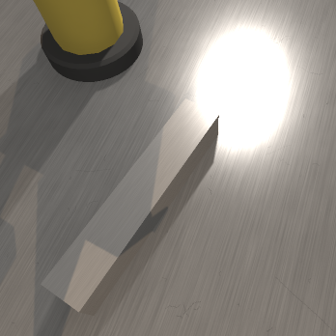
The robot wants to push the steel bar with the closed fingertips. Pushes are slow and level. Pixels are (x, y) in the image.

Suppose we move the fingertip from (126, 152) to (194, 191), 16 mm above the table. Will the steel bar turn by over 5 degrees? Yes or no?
Yes
